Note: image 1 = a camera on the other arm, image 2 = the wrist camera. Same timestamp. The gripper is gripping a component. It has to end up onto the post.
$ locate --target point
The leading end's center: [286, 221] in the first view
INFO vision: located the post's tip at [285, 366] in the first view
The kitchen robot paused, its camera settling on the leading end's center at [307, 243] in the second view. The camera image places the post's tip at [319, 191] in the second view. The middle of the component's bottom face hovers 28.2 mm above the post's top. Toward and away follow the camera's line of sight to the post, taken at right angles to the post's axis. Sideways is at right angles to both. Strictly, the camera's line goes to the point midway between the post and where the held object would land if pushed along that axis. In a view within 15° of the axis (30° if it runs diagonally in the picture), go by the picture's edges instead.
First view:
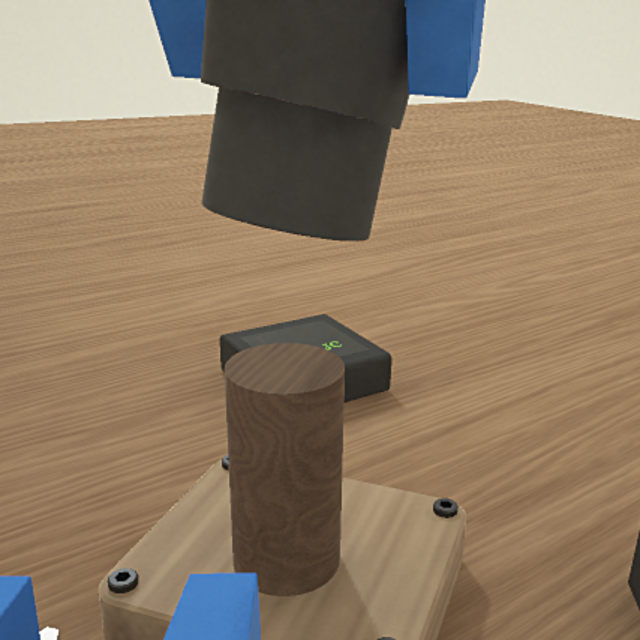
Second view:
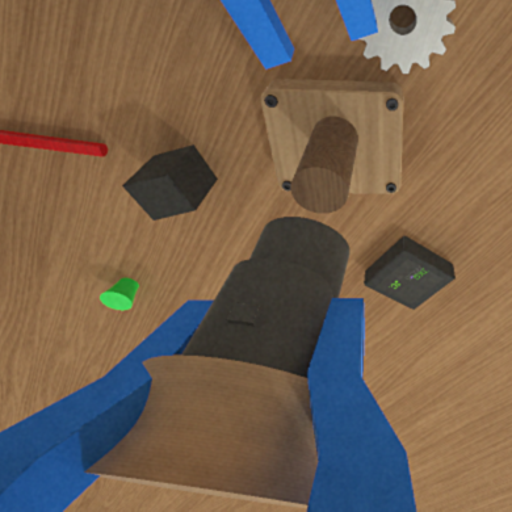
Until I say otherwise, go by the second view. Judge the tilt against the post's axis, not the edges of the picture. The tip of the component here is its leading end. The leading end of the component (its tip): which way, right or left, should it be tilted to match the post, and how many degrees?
Left, 3°
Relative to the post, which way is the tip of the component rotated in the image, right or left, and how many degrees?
Right, 3 degrees
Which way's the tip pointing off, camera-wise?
Toward the camera.
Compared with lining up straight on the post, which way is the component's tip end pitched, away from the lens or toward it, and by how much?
Toward the lens, 13°
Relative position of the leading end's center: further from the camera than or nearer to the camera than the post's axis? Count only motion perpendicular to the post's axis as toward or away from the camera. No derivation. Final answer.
further
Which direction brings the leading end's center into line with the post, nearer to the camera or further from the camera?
nearer
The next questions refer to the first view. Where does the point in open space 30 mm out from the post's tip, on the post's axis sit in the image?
[283, 213]
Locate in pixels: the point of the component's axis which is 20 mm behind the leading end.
[307, 107]
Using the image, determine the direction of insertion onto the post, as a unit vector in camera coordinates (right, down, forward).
[-0.05, 0.91, 0.42]
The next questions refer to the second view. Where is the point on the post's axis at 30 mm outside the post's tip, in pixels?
[304, 243]
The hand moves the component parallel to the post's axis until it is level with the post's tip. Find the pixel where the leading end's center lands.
[320, 195]
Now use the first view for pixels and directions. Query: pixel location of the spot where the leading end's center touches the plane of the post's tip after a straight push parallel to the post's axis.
[287, 362]
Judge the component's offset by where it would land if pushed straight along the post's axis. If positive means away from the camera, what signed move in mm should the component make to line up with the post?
-1.8 mm
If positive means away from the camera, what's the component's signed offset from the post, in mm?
+1.8 mm
